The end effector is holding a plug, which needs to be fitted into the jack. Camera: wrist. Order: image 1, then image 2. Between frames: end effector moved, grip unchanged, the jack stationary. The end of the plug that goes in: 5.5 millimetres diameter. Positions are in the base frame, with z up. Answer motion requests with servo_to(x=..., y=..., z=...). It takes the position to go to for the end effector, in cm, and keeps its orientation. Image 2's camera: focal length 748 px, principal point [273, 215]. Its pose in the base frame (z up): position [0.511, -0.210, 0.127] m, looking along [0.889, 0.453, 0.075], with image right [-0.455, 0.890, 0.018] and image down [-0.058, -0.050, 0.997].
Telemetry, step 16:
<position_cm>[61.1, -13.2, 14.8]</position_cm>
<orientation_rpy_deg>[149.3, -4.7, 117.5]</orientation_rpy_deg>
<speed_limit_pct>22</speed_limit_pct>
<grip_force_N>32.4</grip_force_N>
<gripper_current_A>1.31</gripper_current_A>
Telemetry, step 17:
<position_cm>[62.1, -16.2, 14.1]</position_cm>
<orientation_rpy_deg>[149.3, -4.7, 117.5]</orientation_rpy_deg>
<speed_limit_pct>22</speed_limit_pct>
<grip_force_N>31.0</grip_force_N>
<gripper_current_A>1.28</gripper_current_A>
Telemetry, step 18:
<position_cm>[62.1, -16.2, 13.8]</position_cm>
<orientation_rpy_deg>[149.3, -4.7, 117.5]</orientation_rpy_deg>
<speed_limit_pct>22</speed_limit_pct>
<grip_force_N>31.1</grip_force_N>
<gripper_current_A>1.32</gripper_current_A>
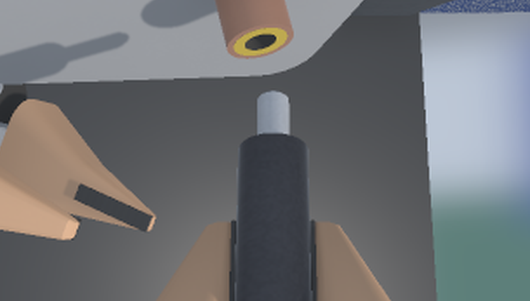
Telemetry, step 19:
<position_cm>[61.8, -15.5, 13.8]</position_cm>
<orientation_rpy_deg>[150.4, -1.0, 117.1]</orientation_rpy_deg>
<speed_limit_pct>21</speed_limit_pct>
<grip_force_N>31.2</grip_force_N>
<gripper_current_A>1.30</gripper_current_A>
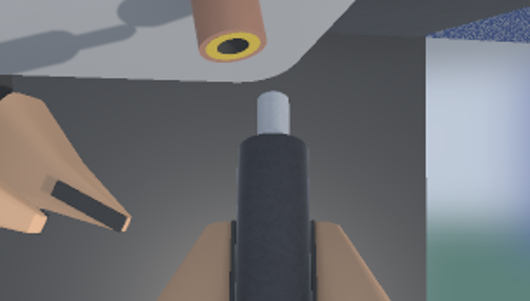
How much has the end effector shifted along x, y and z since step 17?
[-0.3, 0.7, -0.3]
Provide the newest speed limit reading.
21%
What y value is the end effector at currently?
-15.5
